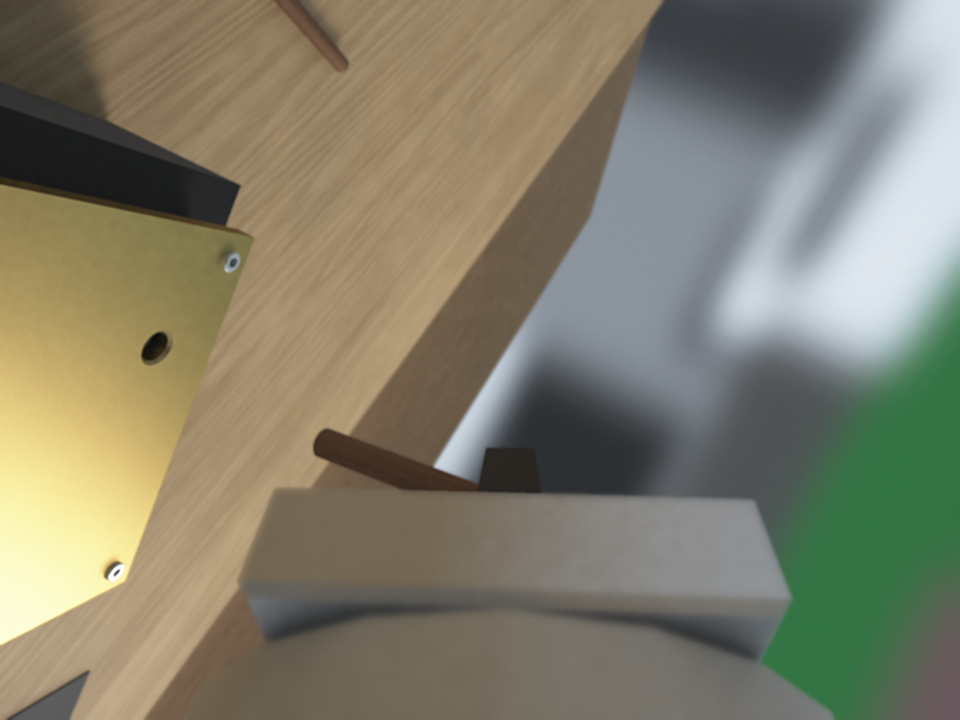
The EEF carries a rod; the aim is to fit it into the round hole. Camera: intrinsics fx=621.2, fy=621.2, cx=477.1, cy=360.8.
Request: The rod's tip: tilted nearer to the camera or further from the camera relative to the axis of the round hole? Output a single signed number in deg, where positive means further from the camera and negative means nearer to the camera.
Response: 12
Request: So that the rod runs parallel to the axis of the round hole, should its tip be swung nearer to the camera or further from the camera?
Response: Nearer
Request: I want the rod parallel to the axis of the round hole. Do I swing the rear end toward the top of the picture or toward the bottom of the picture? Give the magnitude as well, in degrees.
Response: Down, 7°
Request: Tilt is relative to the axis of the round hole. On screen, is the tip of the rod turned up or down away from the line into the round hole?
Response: down
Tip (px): x=321, y=442
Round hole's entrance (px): x=157, y=347
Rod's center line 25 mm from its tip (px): x=448, y=490
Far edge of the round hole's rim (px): x=166, y=352
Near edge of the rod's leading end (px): x=314, y=438
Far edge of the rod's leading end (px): x=328, y=445
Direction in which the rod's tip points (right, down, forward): [-0.89, -0.26, 0.37]
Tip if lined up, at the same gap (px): x=322, y=441
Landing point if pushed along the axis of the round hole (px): x=157, y=348
